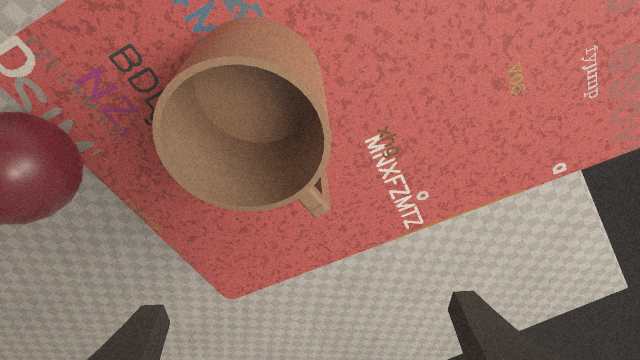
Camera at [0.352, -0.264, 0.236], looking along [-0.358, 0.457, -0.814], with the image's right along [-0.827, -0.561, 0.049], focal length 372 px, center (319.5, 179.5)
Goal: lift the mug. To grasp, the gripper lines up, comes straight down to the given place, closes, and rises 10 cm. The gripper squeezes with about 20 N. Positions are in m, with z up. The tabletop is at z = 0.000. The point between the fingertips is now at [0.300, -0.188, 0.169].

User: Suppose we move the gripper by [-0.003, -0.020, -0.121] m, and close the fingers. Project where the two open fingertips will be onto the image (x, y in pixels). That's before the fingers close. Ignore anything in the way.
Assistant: [252, 96] and [406, 93]

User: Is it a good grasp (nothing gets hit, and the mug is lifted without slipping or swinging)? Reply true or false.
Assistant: true
